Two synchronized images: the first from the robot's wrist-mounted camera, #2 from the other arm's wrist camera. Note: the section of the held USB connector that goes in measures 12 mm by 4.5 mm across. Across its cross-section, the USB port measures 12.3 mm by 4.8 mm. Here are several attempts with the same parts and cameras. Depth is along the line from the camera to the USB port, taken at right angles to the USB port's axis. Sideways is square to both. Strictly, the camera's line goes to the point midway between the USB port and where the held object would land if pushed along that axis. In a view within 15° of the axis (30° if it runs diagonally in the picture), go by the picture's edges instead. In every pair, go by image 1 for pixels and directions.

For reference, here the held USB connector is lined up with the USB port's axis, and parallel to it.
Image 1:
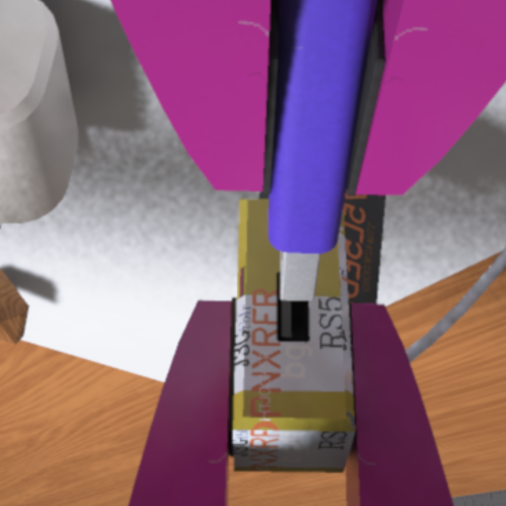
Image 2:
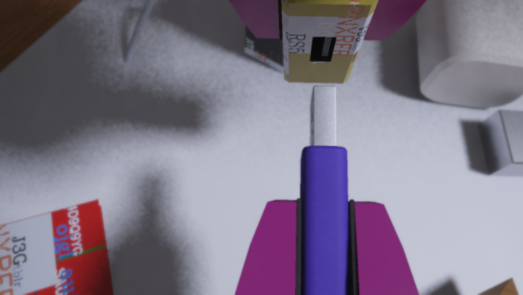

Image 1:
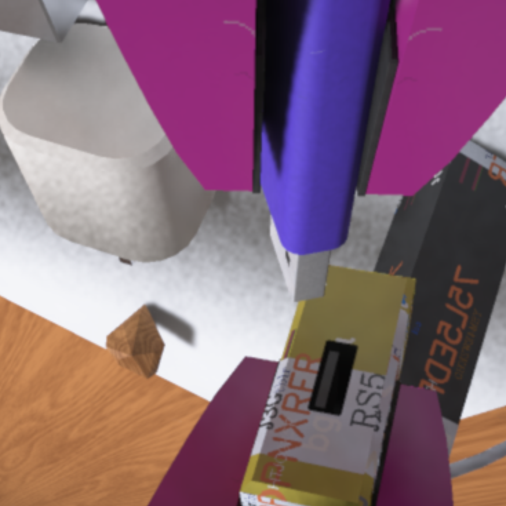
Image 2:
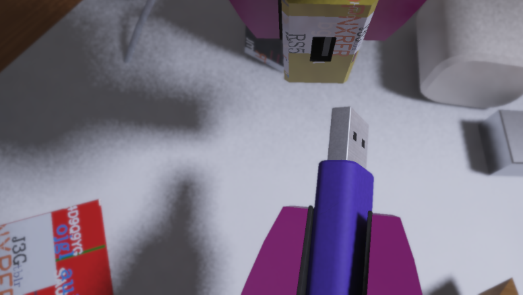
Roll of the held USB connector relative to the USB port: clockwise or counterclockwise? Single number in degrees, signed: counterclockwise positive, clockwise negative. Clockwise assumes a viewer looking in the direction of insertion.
29
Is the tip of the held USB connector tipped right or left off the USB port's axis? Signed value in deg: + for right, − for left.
-5
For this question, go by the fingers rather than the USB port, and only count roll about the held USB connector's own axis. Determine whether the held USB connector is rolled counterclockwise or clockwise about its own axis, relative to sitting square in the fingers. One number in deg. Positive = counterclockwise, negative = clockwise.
15
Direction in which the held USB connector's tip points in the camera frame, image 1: [-0.04, 0.49, 0.87]

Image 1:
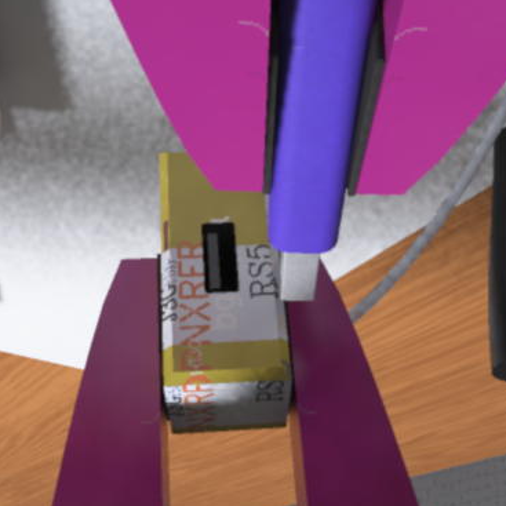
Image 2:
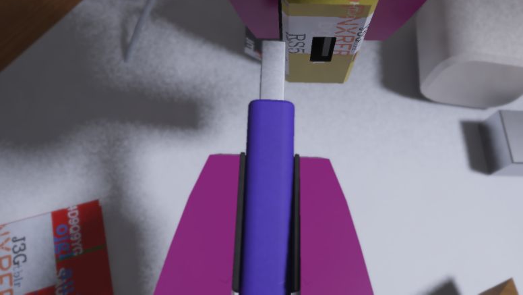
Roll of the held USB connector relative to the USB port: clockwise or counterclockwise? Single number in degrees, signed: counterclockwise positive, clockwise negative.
-5
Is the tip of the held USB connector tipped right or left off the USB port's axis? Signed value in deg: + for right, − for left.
0
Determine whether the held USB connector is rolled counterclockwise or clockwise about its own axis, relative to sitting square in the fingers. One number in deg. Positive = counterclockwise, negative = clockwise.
0
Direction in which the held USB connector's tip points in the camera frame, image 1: [-0.04, 0.49, 0.87]

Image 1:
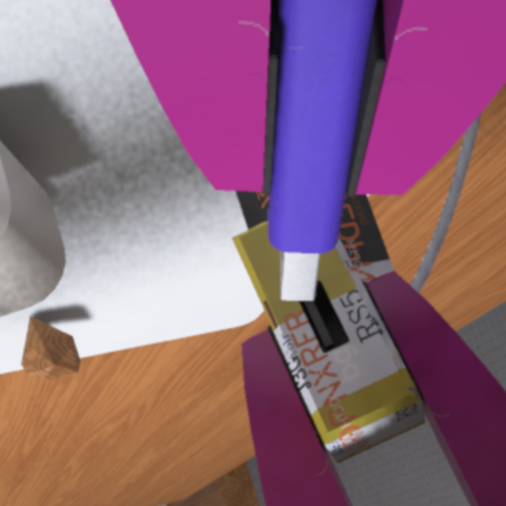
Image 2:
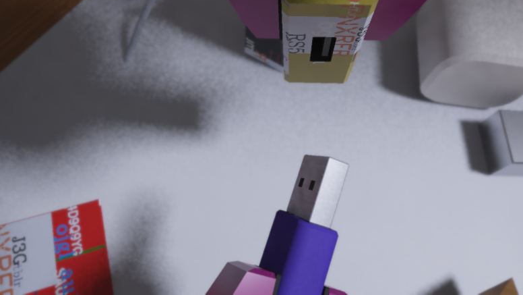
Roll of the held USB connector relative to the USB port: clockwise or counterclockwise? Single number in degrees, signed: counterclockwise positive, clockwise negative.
-22
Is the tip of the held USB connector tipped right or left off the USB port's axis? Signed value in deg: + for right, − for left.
-17
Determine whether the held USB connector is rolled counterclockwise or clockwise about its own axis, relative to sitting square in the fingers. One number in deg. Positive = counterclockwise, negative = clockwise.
0
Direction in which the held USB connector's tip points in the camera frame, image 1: [-0.04, 0.49, 0.87]

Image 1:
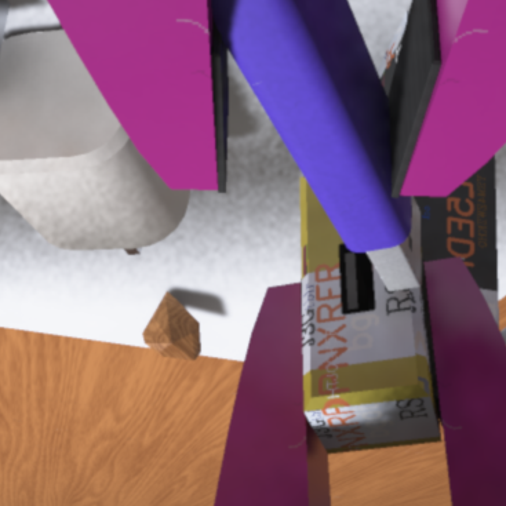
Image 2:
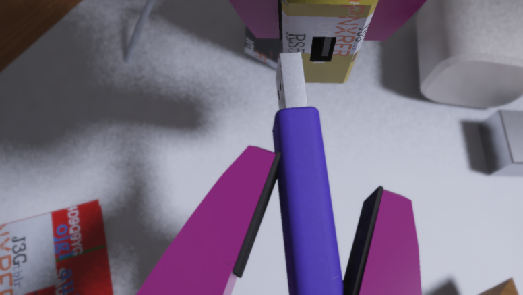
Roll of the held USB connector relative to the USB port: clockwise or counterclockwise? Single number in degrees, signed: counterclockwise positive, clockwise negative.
-5
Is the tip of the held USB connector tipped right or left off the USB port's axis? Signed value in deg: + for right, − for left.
8
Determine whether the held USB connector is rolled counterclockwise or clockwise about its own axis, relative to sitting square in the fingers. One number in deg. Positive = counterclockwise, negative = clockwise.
-4
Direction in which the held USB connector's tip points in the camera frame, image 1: [0.38, 0.41, 0.83]

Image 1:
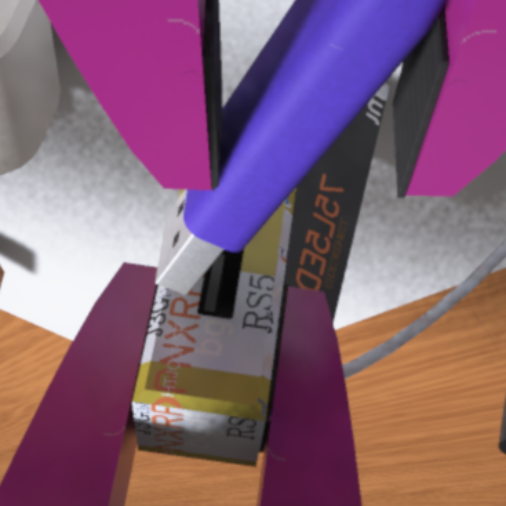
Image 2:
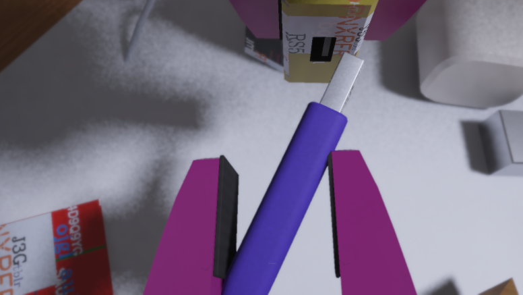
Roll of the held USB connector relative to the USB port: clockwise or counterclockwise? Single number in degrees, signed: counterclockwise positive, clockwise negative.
2
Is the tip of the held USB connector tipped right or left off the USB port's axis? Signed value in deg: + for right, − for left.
-25
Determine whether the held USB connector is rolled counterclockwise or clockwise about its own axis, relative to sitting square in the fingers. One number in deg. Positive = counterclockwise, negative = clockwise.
-3
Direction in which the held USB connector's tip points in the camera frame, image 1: [-0.51, 0.46, 0.72]
